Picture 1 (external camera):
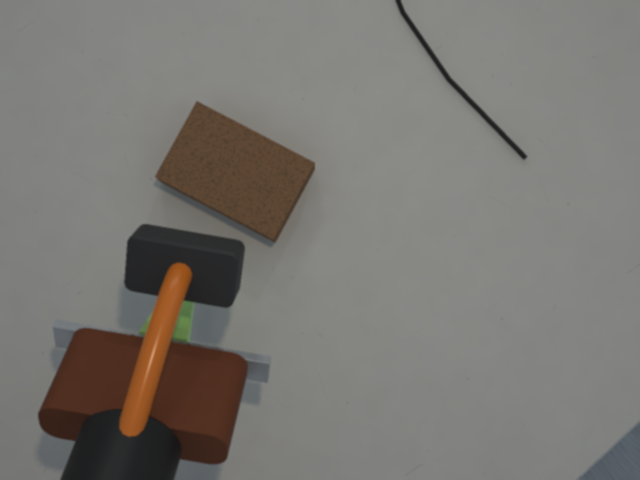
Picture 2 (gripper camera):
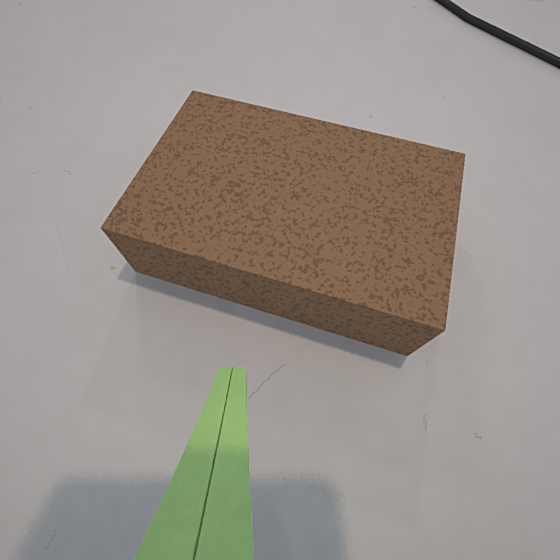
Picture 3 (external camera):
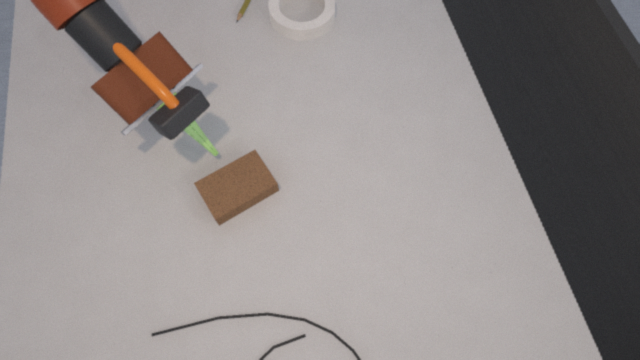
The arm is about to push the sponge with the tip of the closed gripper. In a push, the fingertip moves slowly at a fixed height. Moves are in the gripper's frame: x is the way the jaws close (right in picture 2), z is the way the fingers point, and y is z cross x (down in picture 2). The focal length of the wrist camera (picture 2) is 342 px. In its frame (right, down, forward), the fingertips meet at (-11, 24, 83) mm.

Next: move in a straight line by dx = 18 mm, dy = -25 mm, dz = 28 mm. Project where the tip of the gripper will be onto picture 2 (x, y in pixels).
(301, 246)

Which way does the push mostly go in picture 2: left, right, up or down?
up

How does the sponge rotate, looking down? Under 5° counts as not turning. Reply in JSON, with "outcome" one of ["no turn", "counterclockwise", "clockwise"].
{"outcome": "counterclockwise"}
